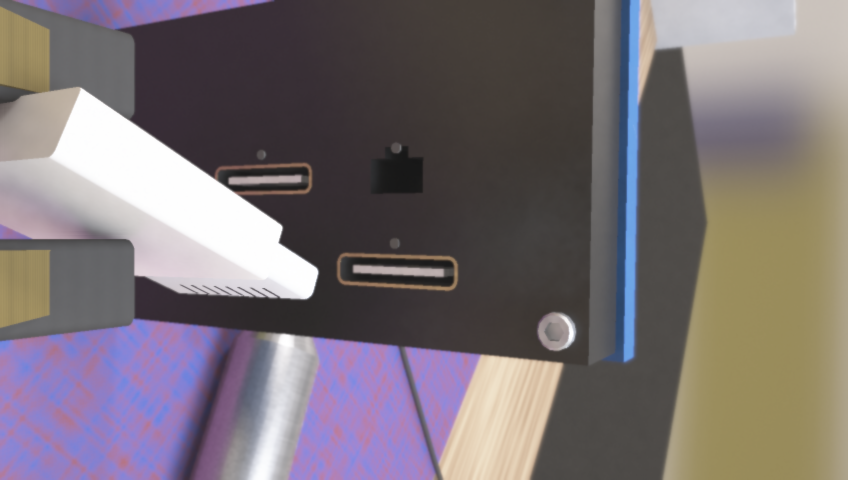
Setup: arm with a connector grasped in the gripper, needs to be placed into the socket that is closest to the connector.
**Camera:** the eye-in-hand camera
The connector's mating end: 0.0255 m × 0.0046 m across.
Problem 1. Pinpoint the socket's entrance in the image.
(394, 271)
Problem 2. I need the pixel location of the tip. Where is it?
(244, 280)
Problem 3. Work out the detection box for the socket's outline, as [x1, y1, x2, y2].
[339, 255, 454, 287]
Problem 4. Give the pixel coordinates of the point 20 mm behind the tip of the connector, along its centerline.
(136, 221)
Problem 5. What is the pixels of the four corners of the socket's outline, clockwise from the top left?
(340, 255), (454, 259), (454, 287), (339, 281)
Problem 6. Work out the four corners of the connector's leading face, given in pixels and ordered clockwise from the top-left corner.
(185, 264), (320, 267), (311, 299), (175, 293)
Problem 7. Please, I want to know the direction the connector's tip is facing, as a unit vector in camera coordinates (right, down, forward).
[0.45, 0.40, 0.80]
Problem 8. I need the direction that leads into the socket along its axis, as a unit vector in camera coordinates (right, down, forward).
[0.49, 0.00, 0.87]
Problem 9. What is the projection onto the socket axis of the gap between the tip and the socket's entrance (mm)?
43 mm
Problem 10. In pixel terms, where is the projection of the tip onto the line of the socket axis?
(235, 282)
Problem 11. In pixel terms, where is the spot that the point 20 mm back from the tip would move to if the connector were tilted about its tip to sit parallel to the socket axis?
(125, 289)
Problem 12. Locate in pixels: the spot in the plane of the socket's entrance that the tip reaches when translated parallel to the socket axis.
(401, 270)
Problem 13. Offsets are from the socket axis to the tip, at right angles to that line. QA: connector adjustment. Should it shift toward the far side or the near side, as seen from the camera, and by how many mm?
Far side, 2 mm
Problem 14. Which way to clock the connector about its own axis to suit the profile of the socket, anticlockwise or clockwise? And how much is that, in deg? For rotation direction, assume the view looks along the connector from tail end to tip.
Clockwise, 1°
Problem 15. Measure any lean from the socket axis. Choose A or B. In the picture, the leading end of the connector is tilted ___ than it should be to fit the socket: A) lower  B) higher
A
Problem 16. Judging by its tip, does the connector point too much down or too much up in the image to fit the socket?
down
